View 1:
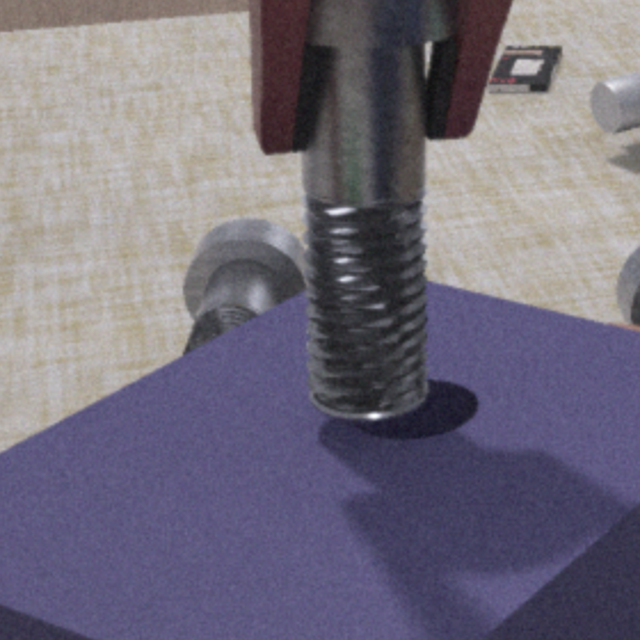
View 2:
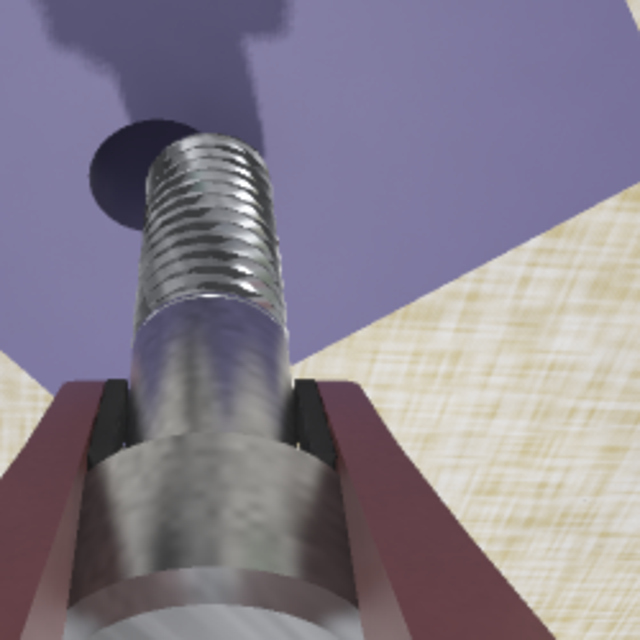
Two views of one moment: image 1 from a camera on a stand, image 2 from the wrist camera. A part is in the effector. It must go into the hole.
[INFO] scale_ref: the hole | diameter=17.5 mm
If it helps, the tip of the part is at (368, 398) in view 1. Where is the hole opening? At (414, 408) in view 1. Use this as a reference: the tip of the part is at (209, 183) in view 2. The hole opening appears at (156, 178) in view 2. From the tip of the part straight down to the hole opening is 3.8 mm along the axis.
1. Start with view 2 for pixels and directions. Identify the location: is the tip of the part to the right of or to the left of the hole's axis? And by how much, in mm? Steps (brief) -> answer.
Tip at (209, 183), hole at (156, 178)
Gap along the axis ≈ 3.8 mm
Pushed straight in, it lands at (206, 167)
Its miss has a component of 51.0 px to the right
Scale that way ≈ 7.73 px/mm
Offset = 51.0 / 7.73 = 6.6 mm
Final answer: right, 6.6 mm
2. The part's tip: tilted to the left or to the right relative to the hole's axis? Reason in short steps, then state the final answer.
Tip at (209, 183)
50 mm back along its center line: (211, 517)
If it were straight, that would be at (255, 515)
The difference has a component of 43.9 px to the left
At about 12.1 px/mm, that's 43.9 / 12.1 = 3.6 mm
Its back end leans asin(3.6 / 50) = 4° that way, so its tip points to the right
Final answer: right
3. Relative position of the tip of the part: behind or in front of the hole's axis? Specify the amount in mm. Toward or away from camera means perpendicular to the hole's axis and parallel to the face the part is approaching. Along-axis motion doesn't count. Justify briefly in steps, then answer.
View 2: tip at (209, 183), hole at (156, 178)
View 1: tip at (368, 398), hole at (414, 408)
Let g be the gap along the axis, d the offset away from view 2's camera, and s the offset to the right in view 2
s ≈ 6.6 mm
In view 2 it looks 1.0 mm out along the axis: 0.55 g + 0.84 d - 0.04 s = 1.0
In view 1 it looks 2.0 mm out along the axis: 0.89 g + 0.44 d - 0.15 s = 2.0
Solving: g = 3.9 mm, d = -1.0 mm
Final answer: in front, 1.0 mm
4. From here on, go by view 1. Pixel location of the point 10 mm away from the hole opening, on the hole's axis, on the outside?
(408, 343)
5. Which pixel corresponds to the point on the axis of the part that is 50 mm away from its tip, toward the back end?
(361, 36)
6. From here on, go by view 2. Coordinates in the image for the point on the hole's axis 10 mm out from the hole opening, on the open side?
(159, 223)
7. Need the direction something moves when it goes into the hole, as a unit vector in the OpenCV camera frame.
[-0.07, -0.57, 0.82]
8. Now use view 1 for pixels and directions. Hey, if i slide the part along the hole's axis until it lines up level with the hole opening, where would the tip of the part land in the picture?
(371, 423)
